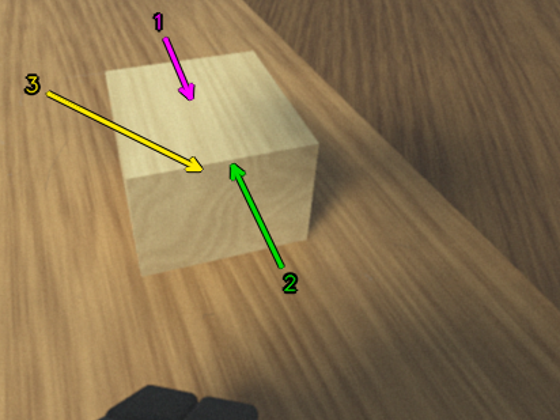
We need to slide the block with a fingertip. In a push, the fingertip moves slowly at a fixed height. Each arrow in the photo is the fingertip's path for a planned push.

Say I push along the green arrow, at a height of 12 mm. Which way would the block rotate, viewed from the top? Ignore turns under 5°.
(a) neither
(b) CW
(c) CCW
c
